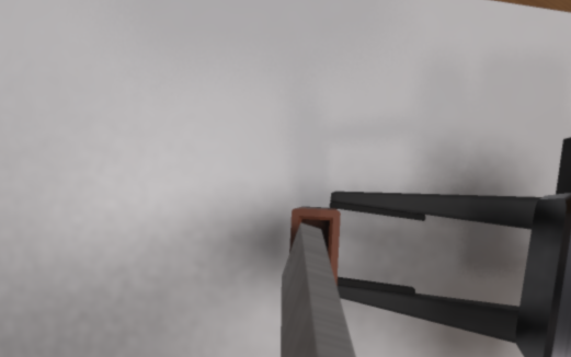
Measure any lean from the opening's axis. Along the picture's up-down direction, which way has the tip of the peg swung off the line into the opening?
Upward
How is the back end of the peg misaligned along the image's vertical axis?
Tilted down
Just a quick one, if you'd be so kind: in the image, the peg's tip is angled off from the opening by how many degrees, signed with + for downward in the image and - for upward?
-12°
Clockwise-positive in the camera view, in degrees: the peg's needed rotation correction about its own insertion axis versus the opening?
-16°
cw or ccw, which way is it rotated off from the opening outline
cw
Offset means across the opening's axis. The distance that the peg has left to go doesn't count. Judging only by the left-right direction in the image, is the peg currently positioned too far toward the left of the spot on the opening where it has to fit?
Yes
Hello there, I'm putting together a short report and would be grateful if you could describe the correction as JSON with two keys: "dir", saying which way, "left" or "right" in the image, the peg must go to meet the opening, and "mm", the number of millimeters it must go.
{"dir": "right", "mm": 3.5}
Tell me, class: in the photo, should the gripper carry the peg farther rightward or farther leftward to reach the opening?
It should carry it farther rightward.
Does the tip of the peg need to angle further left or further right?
Further right
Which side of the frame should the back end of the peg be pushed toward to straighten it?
Left
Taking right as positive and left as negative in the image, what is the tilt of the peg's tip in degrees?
-5°
